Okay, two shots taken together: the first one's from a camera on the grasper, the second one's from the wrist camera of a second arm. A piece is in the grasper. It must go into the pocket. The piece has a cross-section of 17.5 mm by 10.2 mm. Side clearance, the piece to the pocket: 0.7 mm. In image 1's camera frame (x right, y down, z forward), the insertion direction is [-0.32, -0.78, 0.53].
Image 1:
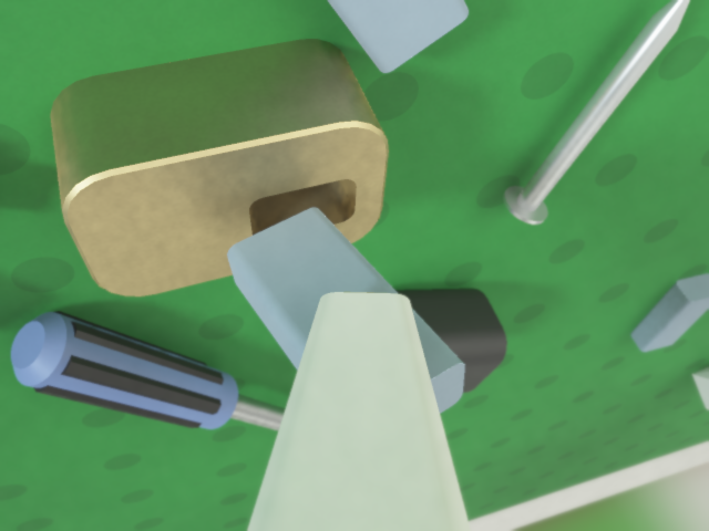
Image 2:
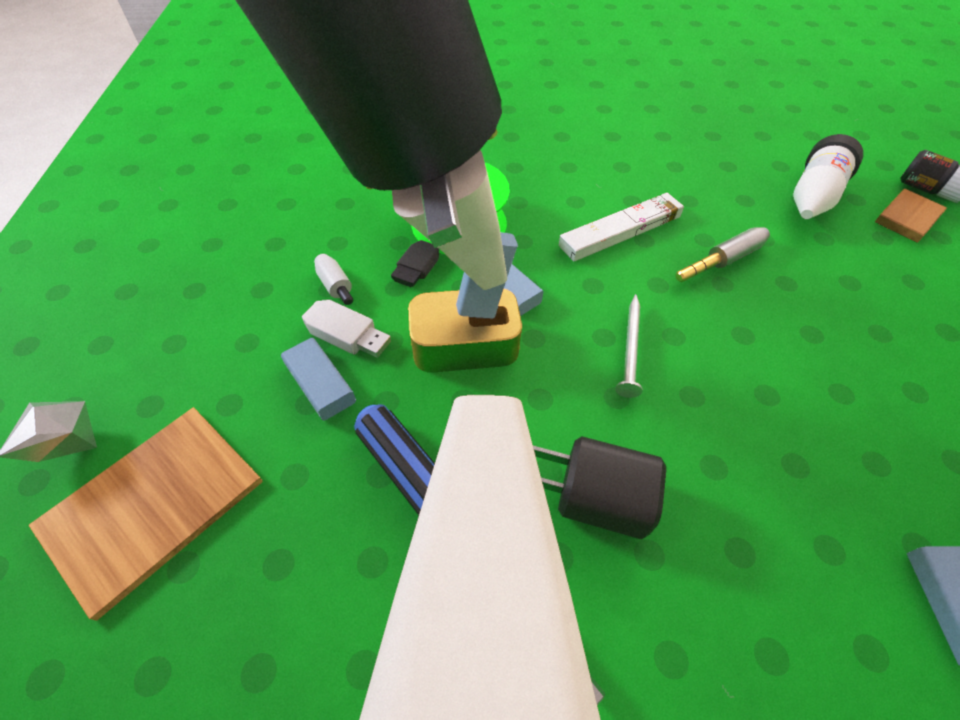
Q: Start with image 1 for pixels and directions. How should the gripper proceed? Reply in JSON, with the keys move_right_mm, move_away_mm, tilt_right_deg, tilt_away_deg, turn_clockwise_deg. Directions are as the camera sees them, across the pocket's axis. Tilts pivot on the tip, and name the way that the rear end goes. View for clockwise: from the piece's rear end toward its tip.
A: {"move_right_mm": 6.3, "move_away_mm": 0.4, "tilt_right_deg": -15, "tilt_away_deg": 8, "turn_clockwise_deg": 2}
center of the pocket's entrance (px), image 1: [304, 210]
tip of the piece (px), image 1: [278, 247]
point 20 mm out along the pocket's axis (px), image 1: [339, 304]
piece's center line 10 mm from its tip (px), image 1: [307, 283]
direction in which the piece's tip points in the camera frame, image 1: [-0.54, -0.59, 0.60]
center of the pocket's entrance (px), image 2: [488, 316]
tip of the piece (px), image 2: [475, 310]
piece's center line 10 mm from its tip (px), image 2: [480, 293]
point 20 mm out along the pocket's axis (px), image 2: [489, 286]
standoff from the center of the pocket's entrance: 6 mm
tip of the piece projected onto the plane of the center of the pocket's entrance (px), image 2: [475, 318]
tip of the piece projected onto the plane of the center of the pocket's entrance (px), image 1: [269, 221]
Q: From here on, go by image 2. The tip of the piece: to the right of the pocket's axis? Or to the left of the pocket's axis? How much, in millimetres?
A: left, 6 mm
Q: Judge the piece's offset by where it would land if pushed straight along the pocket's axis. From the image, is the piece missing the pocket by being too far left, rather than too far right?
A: Yes
